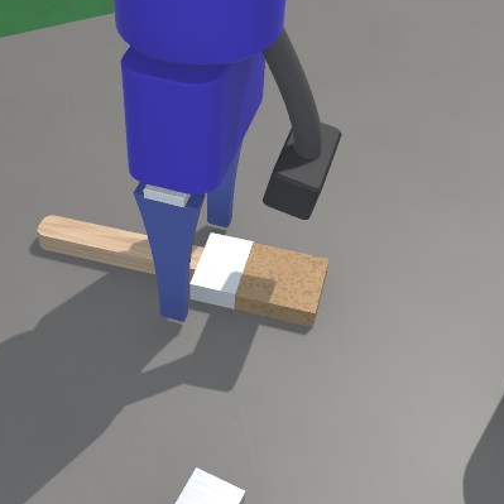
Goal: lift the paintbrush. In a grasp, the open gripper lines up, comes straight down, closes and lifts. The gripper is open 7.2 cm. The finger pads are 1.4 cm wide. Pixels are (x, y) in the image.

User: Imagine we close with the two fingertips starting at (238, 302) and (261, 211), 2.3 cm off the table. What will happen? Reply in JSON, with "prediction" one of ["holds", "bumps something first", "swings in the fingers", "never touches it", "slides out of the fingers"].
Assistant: {"prediction": "never touches it"}
